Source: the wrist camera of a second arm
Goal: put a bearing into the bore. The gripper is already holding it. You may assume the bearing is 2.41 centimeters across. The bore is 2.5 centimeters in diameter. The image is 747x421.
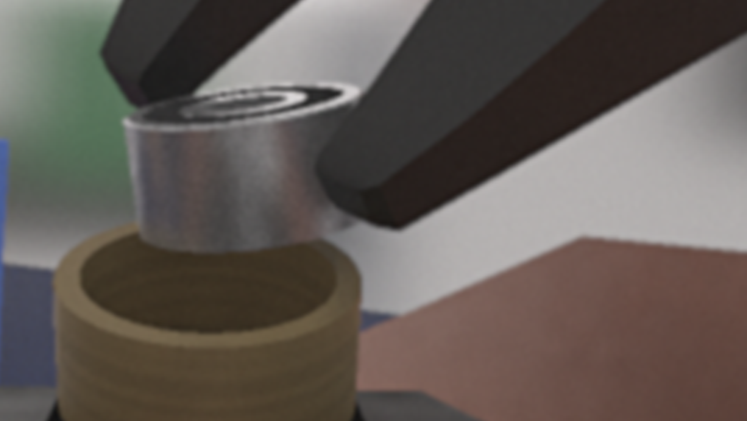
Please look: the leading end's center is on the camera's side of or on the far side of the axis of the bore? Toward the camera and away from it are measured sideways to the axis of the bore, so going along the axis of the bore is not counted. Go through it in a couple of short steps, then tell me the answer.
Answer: Leading end at (256, 217), bore at (208, 273)
Gap along the axis ≈ 2.5 mm
Pushed straight in, it lands at (255, 240)
Its miss has a component of 33.3 px away from the camera
Scale that way ≈ 4.12 px/mm
Offset = 33.3 / 4.12 = 8.1 mm
=> Far side

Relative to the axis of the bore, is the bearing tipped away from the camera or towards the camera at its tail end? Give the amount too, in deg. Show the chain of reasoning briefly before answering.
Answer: Leading end at (256, 217)
10 mm back along its center line: (244, 122)
If it were straight, that would be at (258, 124)
The difference has a component of 4.4 px away from the camera
At about 3.05 px/mm, that's 4.4 / 3.05 = 1.4 mm
Its tail end leans asin(1.4 / 10) = 8° that way, so its leading end points towards the camera
=> 8° away

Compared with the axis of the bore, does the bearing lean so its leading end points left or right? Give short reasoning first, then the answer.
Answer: Leading end at (256, 217)
10 mm back along its center line: (244, 122)
If it were straight, that would be at (258, 124)
The difference has a component of 13.6 px left
At about 9.99 px/mm, that's 13.6 / 9.99 = 1.4 mm
Its tail end leans asin(1.4 / 10) = 8° that way, so its leading end points right
=> Right

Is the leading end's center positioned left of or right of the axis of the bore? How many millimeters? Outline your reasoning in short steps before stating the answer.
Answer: Leading end at (256, 217), bore at (208, 273)
Gap along the axis ≈ 2.5 mm
Pushed straight in, it lands at (255, 240)
Its miss has a component of 46.6 px right
Scale that way ≈ 10.0 px/mm
Offset = 46.6 / 10.0 = 4.7 mm
=> 4.7 mm right

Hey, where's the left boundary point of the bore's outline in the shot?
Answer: (79, 270)

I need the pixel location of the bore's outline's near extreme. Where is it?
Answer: (204, 334)

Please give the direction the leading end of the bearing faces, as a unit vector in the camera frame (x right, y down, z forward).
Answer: [0.12, 0.97, 0.20]

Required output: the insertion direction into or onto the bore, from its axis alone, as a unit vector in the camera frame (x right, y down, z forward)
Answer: [-0.01, 0.94, 0.34]

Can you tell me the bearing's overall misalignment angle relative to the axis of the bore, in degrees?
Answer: 11
